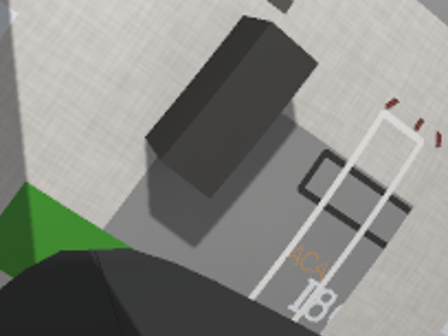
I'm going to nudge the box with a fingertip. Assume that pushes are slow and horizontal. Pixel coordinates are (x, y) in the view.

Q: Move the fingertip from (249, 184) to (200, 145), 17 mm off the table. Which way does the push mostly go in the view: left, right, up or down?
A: left

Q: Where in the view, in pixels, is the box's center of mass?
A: (228, 102)

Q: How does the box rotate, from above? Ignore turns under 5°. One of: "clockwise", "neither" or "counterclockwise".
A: clockwise
